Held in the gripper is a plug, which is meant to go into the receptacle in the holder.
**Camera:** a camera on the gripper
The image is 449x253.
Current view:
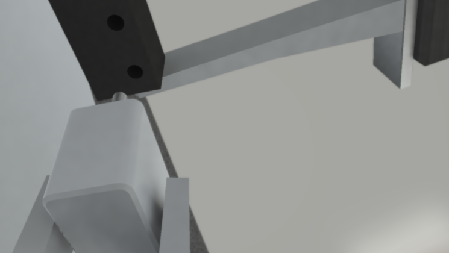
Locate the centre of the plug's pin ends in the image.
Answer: (129, 121)
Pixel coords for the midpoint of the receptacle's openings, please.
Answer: (125, 48)
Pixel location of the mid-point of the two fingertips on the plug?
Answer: (122, 195)
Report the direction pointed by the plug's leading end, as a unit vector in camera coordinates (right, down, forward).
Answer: [-0.05, -0.67, 0.74]
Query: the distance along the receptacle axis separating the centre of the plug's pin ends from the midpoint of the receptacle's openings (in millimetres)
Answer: 23.8
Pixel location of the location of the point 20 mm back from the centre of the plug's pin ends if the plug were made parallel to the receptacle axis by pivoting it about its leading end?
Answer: (120, 164)
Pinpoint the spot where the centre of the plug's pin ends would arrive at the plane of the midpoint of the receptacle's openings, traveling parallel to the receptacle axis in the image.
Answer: (138, 79)
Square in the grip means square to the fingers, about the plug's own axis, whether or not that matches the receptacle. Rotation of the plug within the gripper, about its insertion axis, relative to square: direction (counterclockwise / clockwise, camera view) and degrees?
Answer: counterclockwise, 12°
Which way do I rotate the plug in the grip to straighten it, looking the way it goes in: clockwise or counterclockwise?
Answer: clockwise
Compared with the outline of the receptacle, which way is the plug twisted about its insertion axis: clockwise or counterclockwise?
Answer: It's twisted clockwise.
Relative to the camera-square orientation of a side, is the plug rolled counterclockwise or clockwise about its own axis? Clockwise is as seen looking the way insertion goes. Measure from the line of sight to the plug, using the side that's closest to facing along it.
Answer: counterclockwise
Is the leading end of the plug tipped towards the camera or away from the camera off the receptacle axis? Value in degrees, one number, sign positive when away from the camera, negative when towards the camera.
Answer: 1
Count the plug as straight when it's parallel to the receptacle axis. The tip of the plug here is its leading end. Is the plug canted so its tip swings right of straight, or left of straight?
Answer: Left
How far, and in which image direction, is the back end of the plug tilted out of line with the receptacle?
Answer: 2° to the right
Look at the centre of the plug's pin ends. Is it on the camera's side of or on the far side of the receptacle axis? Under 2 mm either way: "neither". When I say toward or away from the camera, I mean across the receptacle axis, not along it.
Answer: far side
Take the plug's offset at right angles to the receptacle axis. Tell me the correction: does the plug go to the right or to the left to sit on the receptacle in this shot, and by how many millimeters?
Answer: To the left, 6.7 millimeters
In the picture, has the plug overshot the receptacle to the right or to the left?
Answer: It has overshot to the right.
